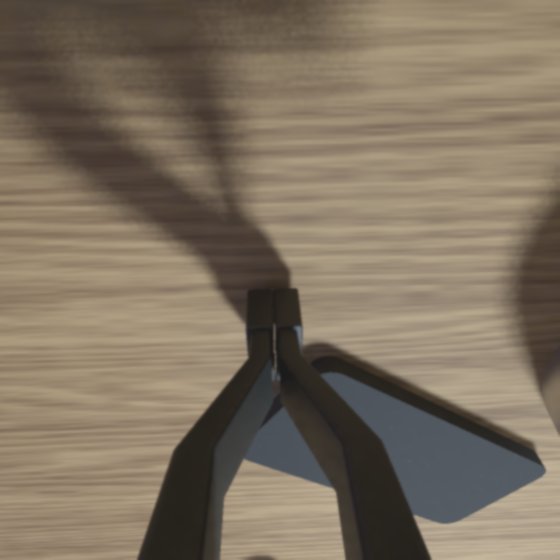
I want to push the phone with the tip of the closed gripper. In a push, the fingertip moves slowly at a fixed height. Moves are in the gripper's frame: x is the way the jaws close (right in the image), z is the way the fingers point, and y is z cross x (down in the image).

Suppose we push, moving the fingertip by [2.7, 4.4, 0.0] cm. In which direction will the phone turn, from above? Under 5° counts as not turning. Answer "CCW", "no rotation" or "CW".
no rotation
